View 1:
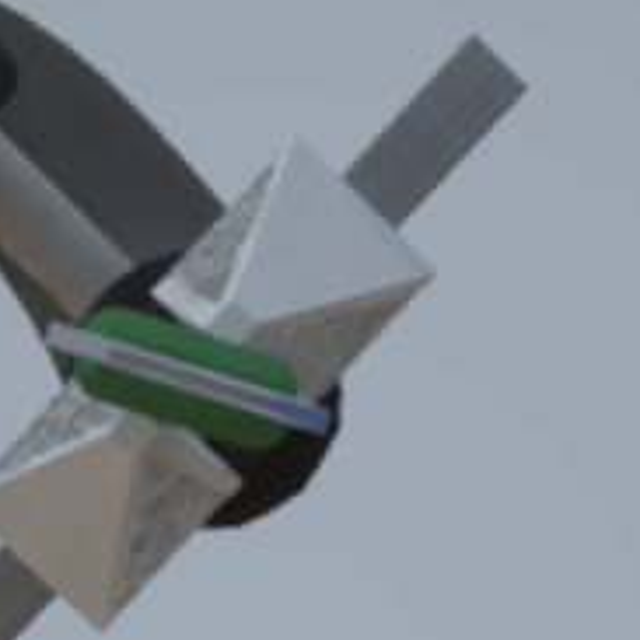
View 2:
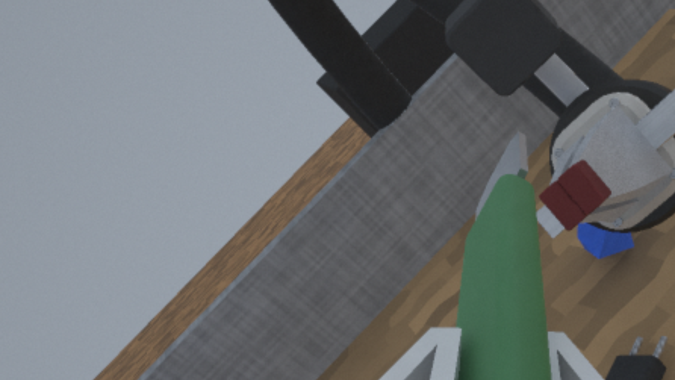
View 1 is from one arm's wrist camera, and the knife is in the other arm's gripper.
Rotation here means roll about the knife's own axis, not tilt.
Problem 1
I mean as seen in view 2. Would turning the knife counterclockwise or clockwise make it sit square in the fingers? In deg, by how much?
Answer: counterclockwise, 26 degrees

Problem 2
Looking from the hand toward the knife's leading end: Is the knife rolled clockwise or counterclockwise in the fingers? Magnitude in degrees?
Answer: clockwise, 26 degrees

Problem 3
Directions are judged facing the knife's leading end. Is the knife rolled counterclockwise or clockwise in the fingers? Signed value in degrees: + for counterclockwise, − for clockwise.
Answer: 26

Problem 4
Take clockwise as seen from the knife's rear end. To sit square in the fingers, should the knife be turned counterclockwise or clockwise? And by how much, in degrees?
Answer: counterclockwise, 26 degrees
